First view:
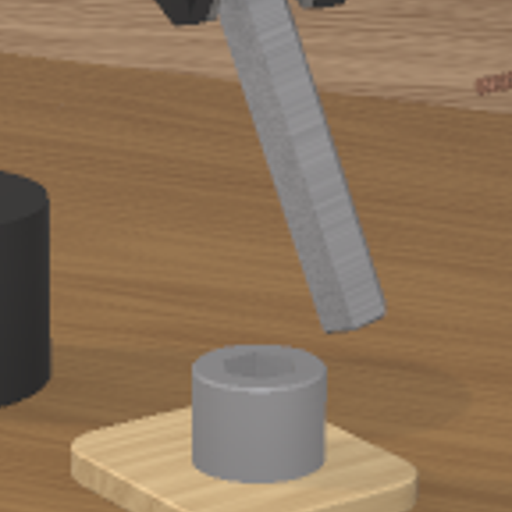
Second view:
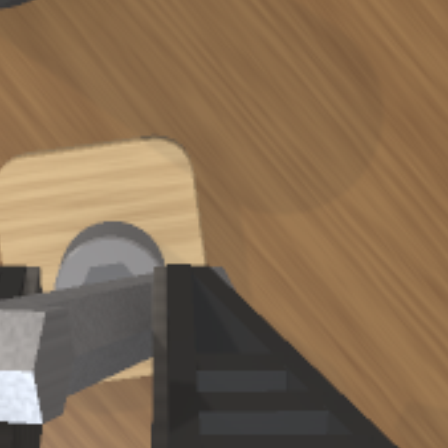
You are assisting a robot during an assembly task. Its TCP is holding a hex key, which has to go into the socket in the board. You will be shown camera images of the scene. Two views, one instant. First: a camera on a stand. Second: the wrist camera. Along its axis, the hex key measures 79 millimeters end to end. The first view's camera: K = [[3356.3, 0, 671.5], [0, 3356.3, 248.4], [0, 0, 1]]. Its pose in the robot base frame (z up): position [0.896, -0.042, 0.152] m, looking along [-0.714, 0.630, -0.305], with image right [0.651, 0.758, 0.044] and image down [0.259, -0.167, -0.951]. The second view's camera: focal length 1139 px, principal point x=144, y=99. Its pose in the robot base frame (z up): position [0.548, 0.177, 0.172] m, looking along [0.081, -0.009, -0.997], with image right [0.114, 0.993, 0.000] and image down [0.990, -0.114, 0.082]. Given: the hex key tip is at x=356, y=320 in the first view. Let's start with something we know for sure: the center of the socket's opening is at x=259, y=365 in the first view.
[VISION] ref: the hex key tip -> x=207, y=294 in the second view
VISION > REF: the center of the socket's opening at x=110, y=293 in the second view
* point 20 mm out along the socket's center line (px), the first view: x=260, y=203
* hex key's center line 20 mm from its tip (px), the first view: x=305, y=166
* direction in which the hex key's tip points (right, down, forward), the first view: [0.27, 0.92, 0.29]
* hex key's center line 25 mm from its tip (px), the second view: x=162, y=308
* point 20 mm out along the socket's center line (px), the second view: x=105, y=334
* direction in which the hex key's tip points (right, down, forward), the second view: [0.26, 0.10, 0.96]
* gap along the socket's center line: 3.3 mm
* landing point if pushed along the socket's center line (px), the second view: x=205, y=288
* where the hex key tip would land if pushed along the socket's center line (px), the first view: x=355, y=346
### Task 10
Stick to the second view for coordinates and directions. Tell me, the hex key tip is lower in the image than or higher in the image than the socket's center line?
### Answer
higher
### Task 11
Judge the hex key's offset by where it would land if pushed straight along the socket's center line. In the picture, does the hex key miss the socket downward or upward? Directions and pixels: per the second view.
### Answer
It misses upward in the picture.
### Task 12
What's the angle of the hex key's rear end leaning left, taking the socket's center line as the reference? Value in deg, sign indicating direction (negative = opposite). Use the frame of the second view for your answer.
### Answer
+15
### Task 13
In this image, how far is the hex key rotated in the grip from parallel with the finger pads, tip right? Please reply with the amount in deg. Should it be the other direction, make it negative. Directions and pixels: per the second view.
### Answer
+14
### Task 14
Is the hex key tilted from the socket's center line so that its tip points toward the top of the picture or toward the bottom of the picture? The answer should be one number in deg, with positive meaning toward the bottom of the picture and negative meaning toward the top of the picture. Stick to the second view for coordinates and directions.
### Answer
+10
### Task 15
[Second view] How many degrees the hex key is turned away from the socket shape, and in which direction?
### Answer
8° clockwise
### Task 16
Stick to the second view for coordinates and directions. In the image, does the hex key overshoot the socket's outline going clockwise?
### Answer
Yes.
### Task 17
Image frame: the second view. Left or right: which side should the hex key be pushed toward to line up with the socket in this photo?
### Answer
left
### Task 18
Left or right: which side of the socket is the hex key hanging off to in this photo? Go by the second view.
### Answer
right
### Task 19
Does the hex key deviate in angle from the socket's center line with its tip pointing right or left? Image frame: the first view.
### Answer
right
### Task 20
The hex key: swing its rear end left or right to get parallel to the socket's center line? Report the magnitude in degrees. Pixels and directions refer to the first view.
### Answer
18° right
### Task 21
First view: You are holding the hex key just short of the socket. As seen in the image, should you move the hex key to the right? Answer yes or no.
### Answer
No
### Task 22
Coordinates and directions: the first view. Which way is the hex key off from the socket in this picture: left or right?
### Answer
right
